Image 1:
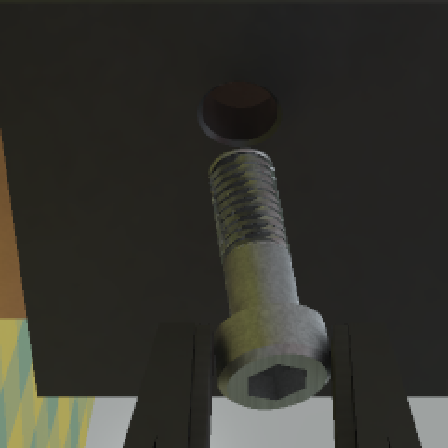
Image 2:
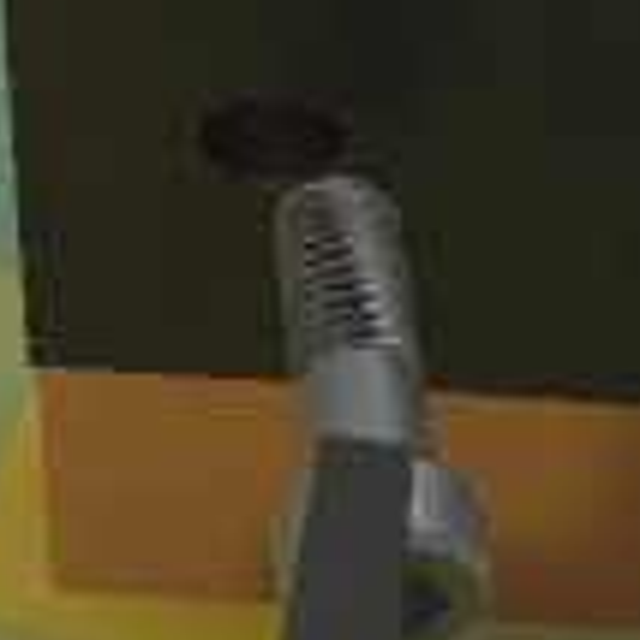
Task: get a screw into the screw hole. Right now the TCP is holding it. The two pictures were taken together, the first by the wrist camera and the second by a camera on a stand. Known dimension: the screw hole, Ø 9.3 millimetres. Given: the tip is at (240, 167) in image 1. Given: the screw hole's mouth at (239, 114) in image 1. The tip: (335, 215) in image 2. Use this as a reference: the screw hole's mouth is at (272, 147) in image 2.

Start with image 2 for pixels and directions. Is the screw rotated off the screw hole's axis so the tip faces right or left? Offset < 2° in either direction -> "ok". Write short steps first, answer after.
Tip at (335, 215)
10 mm back along its center line: (352, 341)
If it were straight, that would be at (325, 355)
The difference has a component of 26.0 px right
At about 16.43 px/mm, that's 26.0 / 16.43 = 1.6 mm
Its back end leans asin(1.6 / 10) = 9° that way, so its tip points left
Final answer: Left

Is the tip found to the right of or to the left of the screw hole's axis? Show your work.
Tip at (335, 215), screw hole at (272, 147)
Gap along the axis ≈ 4.9 mm
Pushed straight in, it lands at (339, 150)
Its miss has a component of 66.8 px right
Scale that way ≈ 15.8 px/mm
Offset = 66.8 / 15.8 = 4.2 mm
Final answer: Right

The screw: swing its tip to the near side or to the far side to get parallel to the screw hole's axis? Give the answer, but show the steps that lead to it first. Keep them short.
If it were straight, the screw would be seen about 58° from end-on
It's seen about 50° from end-on
Its back end leans 58 - 50 = 8° to the near side, so its tip points to the far side
Final answer: Near side

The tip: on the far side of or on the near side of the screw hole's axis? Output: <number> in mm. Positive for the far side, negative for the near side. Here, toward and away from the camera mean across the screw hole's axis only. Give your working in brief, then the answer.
Image 2: tip at (335, 215), screw hole at (272, 147)
Image 1: tip at (240, 167), screw hole at (239, 114)
Let g be the gap along the axis, d the offset away from image 2's camera, and s the offset to the right in image 2
s ≈ 4.2 mm
In image 2 it looks 3.9 mm out along the axis: 0.84 g + 0.54 d = 3.9
In image 1 it looks 0.3 mm across the axis (right is positive): -1.0 d + 0.01 s = 0.3
Solving: g = 4.8 mm, d = -0.3 mm
Final answer: -0.3
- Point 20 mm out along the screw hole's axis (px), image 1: (236, 230)
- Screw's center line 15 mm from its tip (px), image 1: (257, 270)
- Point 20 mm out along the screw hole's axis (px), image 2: (249, 426)
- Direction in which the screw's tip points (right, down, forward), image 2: [-0.09, -0.63, 0.77]
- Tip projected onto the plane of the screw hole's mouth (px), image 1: (241, 141)

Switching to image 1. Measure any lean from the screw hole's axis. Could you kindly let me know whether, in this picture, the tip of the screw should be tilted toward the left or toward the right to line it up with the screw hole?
The tip should be tilted toward the right.

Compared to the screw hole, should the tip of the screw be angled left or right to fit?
Right.
